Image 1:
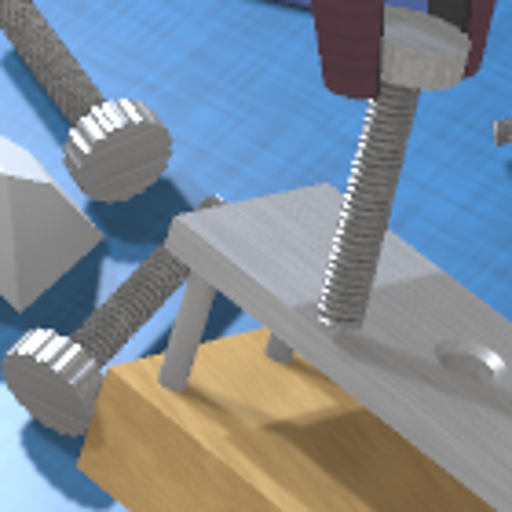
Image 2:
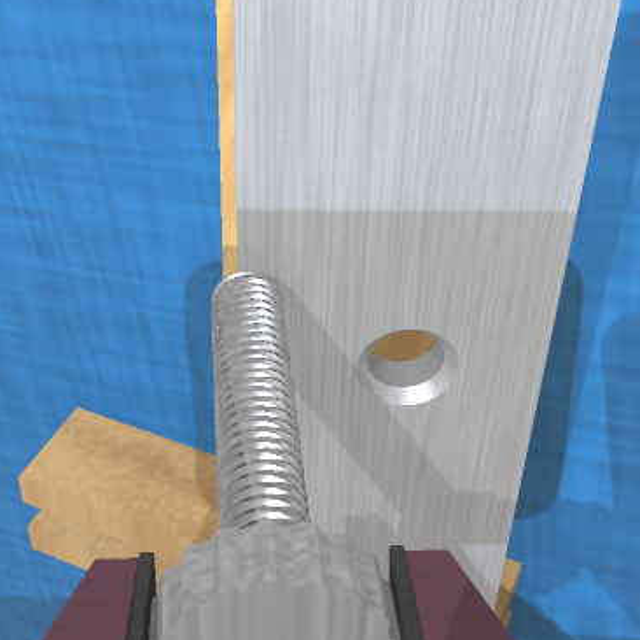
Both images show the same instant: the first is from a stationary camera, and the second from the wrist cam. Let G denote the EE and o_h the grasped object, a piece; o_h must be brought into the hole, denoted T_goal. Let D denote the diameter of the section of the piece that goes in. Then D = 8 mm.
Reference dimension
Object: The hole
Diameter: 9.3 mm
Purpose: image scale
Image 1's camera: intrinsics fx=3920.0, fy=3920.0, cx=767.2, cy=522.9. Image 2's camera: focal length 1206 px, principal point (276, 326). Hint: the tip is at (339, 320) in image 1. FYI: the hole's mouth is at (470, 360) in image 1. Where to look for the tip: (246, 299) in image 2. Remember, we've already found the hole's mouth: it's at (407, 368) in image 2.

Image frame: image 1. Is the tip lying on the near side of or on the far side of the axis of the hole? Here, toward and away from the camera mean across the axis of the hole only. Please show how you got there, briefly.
Image 1: tip at (339, 320), hole at (470, 360)
Image 2: tip at (246, 299), hole at (407, 368)
Let g be the gap along the axis, d the offset away from image 1's camera, and s the offset to the right in image 1
s ≈ -22.2 mm
In image 1 it looks -1.0 mm out along the axis: 0.88 g + 0.48 d + 0.01 s = -1.0
In image 2 it looks -16.2 mm across the axis (right is positive): 0.91 d + 0.42 s = -16.2
Solving: g = 3.2 mm, d = -7.6 mm
Answer: Near side
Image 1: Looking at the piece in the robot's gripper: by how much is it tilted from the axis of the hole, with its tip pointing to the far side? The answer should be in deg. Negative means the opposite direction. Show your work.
If it were straight, the piece would be seen about 61° from end-on
It's seen about 67° from end-on
Its rear end leans 67 - 61 = 6° to the far side, so its tip points to the near side
Answer: -6
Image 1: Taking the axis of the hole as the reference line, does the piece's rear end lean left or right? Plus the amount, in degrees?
Left, 4°
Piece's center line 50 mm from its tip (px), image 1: (409, 36)
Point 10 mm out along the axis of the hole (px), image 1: (487, 309)
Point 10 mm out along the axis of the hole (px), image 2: (416, 428)
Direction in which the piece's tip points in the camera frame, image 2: [-0.06, -0.56, 0.82]
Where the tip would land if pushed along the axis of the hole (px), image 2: (246, 280)
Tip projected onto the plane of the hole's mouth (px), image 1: (333, 337)
